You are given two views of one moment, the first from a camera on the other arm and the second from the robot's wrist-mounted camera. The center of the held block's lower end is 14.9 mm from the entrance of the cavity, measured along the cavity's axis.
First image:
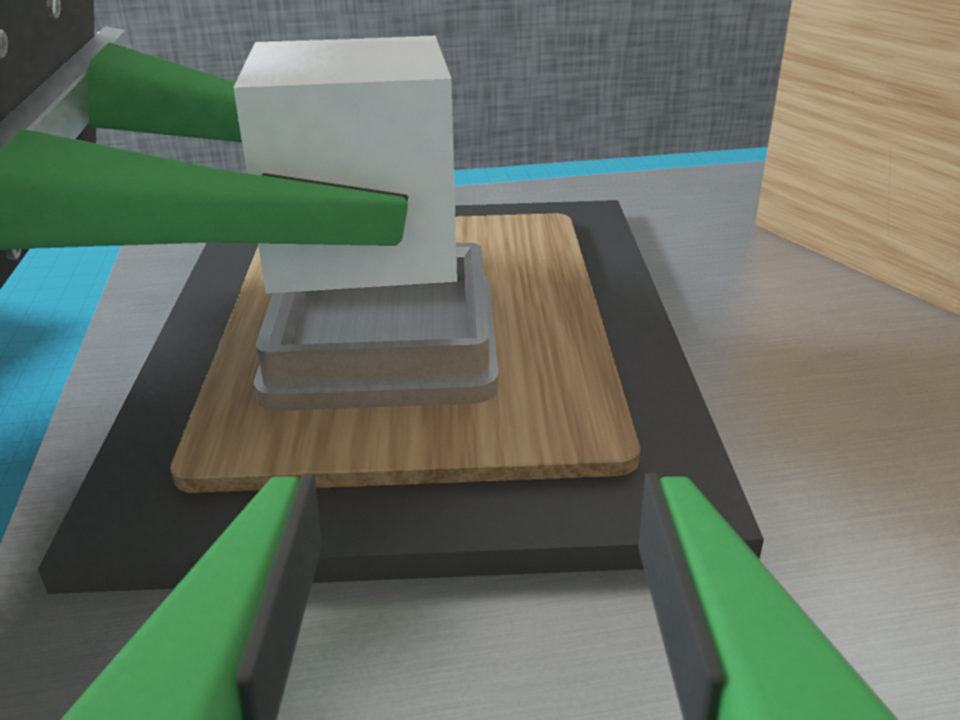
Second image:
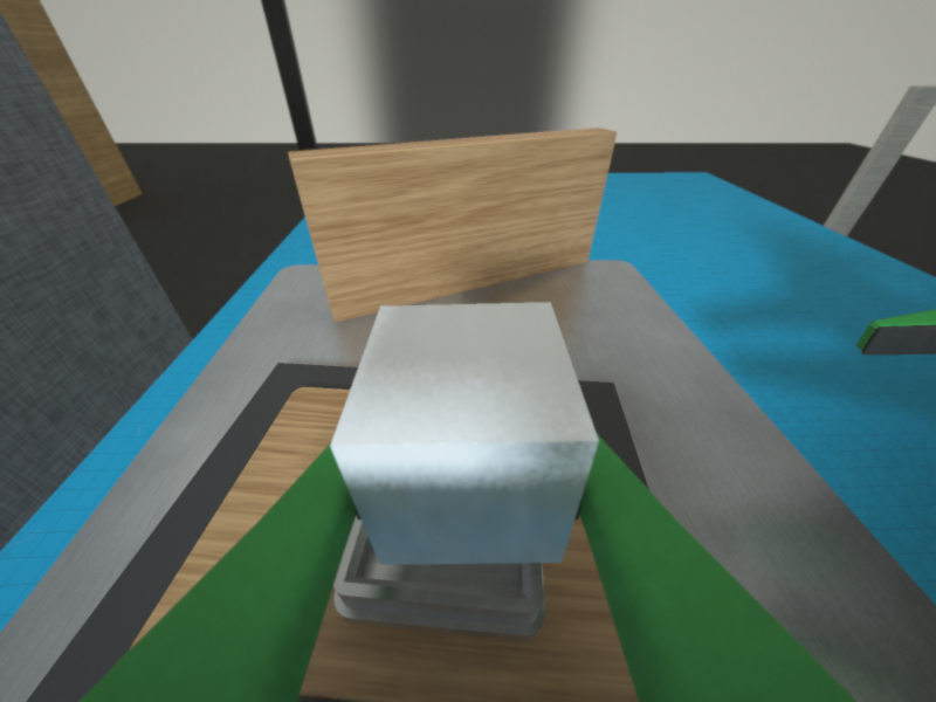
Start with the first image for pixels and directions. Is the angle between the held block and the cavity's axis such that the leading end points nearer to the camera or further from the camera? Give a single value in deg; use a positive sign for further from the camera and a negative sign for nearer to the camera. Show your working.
Leading end at (361, 248)
30 mm back along its center line: (350, 120)
If it were straight, that would be at (348, 121)
The difference has a component of 1.4 px further from the camera
At about 1.46 px/mm, that's 1.4 / 1.46 = 1.0 mm
Its tail end leans asin(1.0 / 30) = 2° that way, so its leading end points nearer to the camera
Answer: -2
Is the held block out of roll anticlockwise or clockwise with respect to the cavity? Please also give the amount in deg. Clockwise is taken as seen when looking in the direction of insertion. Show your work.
Across its leading end, its midline runs from (273, 254) to (448, 243)
Matched to the cavity, that would run from (274, 251) to (449, 246)
So it's rolled about 5° anticlockwise
Answer: Anticlockwise, 5°
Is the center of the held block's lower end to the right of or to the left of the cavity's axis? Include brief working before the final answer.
Leading end at (361, 248), cavity at (378, 291)
Gap along the axis ≈ 14.9 mm
Pushed straight in, it lands at (367, 304)
Its miss has a component of 12.3 px to the left
Scale that way ≈ 4.11 px/mm
Offset = 12.3 / 4.11 = 3.0 mm
Answer: Left
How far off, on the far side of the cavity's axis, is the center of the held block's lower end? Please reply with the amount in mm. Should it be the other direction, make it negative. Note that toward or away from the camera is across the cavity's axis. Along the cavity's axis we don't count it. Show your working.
The first image: leading end at (361, 248), cavity at (378, 291)
The second image: leading end at (469, 482), cavity at (447, 501)
Let g be the gap along the axis, d the offset away from the first image's camera, and s the offset to the right in the first image
s ≈ -3.0 mm
In the first image it looks 10.2 mm out along the axis: 0.88 g + 0.47 d = 10.2
In the second image it looks 6.1 mm across the axis (right is positive): -1.0 d + 0.06 s = 6.1
Solving: g = 14.9 mm, d = -6.3 mm
Answer: -6.3
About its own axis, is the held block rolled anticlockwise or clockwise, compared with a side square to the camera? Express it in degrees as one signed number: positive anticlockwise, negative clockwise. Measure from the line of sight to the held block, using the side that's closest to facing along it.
-2
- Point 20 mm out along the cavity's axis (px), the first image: (371, 216)
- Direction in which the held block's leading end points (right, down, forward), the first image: [0.01, 0.86, 0.52]
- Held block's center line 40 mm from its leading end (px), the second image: (465, 368)
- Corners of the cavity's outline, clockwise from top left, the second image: (393, 437), (518, 446), (523, 589), (353, 574)
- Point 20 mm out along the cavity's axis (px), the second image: (445, 461)
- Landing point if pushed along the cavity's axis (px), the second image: (469, 510)
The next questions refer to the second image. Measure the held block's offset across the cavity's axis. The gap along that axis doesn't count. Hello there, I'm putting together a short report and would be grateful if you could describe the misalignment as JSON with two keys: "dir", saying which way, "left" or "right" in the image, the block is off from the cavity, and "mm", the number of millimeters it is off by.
{"dir": "right", "mm": 6.3}
